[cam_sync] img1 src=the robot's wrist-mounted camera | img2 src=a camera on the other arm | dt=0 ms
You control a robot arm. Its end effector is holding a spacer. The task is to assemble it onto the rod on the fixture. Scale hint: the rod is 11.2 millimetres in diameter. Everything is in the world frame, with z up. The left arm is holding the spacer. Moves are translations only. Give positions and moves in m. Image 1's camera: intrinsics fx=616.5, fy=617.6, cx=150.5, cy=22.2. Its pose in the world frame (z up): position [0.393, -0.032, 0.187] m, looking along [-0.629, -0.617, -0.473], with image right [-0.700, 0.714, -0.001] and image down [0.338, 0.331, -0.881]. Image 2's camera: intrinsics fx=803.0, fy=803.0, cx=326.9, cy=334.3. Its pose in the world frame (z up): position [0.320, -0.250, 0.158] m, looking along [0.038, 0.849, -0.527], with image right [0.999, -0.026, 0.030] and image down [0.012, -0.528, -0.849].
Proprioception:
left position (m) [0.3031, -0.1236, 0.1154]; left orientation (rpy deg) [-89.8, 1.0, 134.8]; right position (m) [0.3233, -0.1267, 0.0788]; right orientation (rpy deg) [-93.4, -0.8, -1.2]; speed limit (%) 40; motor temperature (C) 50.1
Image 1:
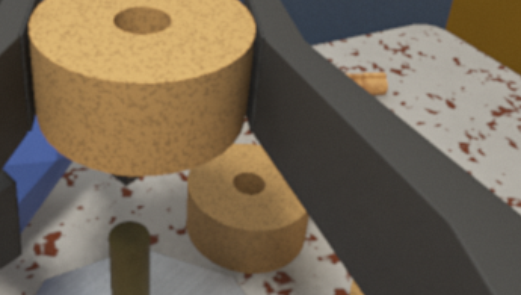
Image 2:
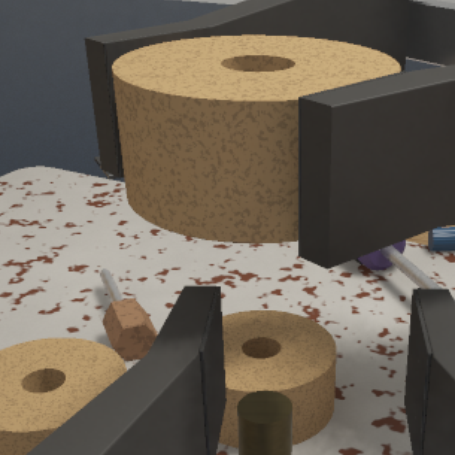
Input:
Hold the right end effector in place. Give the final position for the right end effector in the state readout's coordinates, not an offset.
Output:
[0.3233, -0.1267, 0.0788]
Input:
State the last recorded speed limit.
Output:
40%
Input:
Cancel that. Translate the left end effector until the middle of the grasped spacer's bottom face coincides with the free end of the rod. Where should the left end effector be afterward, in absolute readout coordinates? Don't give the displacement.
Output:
[0.3035, -0.1284, 0.0706]
